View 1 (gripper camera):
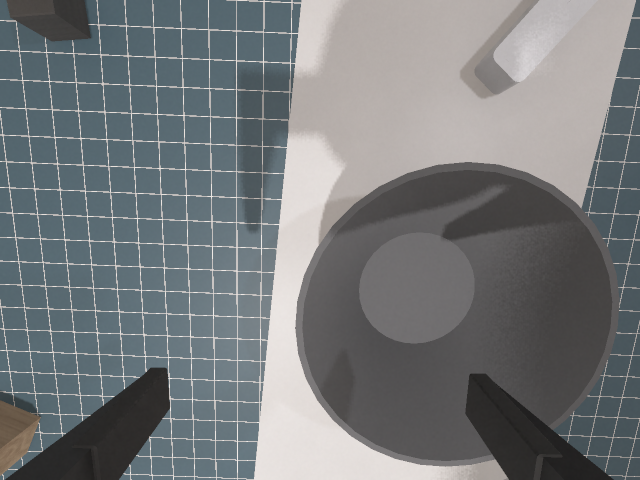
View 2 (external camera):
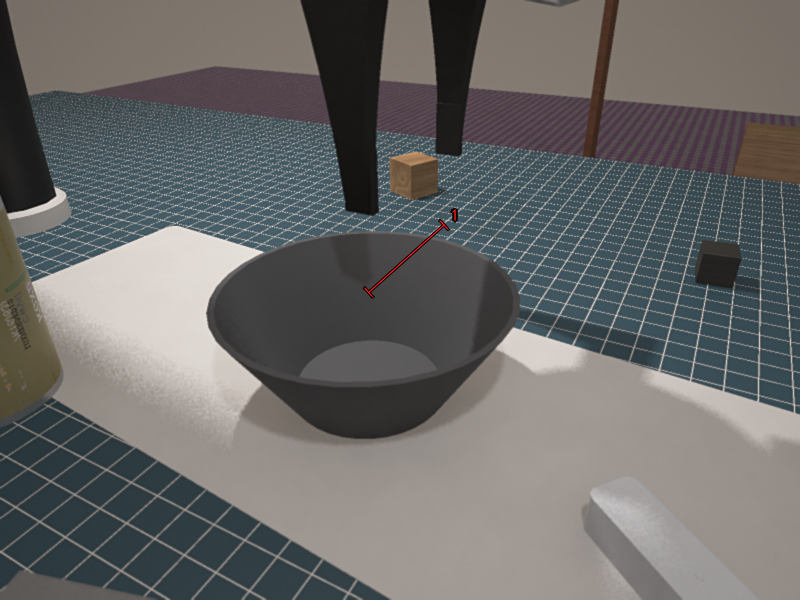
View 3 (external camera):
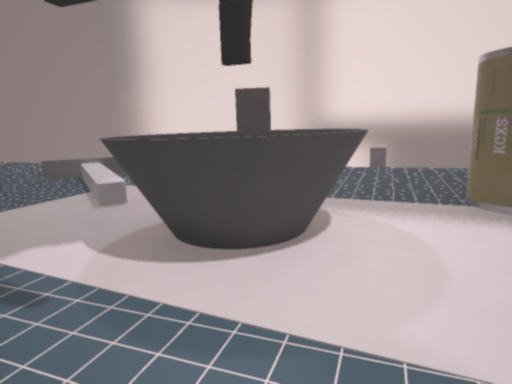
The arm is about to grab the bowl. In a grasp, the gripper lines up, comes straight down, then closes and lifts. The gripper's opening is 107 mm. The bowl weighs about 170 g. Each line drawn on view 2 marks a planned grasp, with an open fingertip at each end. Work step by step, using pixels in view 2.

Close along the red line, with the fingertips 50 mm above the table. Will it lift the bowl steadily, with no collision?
Open fingertips: [368, 292] and [444, 224]
Way in: clear.
The fingers overlap it by 11 mm from their tips.
Width at the pads: 10 mm
Once gripped, the pads press on it about 15° from head-on.
Weight: about 170 g
Center of mass: [367, 346], 76 mm horizontally from the middle of where it's gripped
That's more twist than the pads can resist.
Answer: No
